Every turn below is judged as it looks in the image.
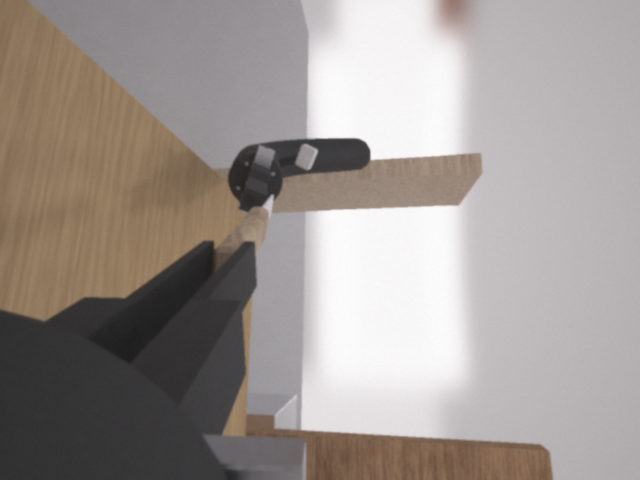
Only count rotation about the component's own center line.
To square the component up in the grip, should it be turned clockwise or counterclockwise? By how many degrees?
9.8° counterclockwise
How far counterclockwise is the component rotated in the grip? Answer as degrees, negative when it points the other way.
-9.8
